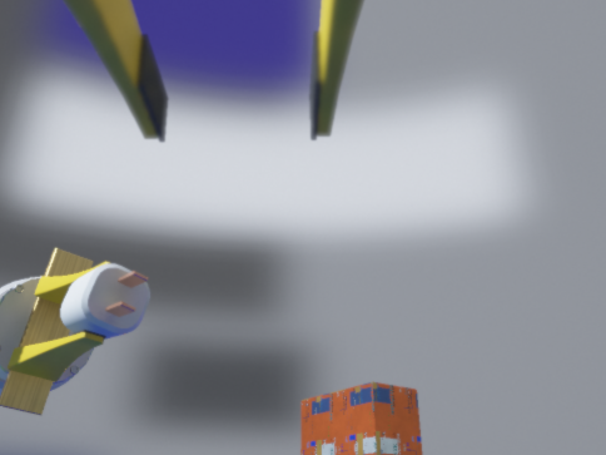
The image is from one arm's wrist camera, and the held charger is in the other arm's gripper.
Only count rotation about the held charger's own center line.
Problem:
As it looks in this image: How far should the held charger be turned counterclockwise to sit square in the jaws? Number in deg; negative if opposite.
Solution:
6
